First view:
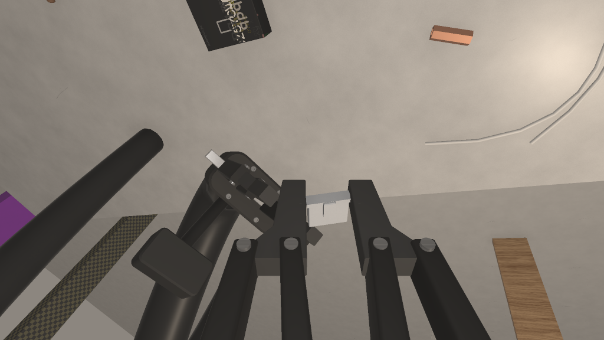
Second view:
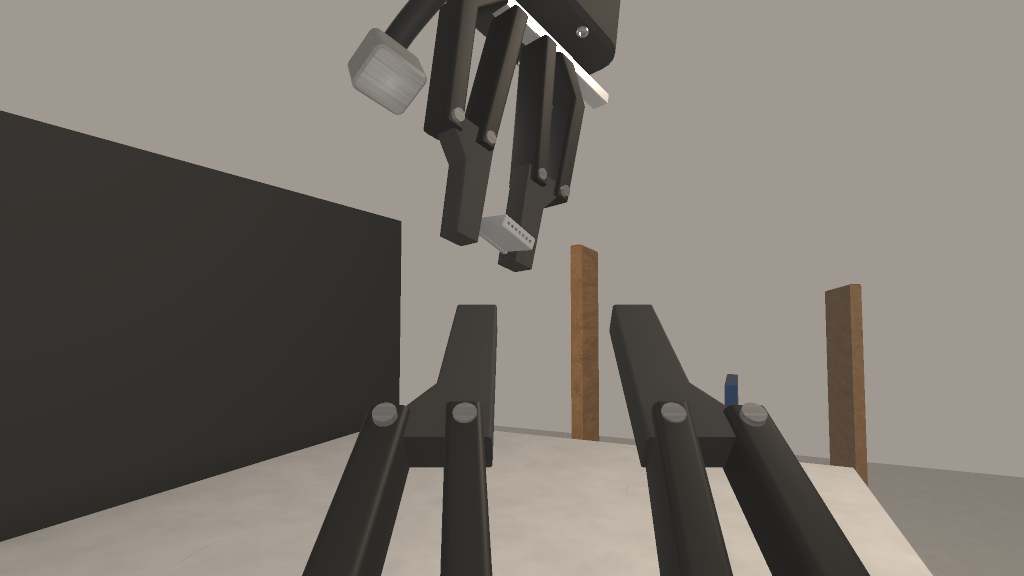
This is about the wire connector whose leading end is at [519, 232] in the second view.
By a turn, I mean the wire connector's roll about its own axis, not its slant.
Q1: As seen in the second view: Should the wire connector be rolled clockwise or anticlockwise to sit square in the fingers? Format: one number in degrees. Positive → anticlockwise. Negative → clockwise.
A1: 8.9
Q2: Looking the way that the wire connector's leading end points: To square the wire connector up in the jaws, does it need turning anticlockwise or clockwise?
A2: clockwise
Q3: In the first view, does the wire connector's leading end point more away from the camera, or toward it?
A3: away
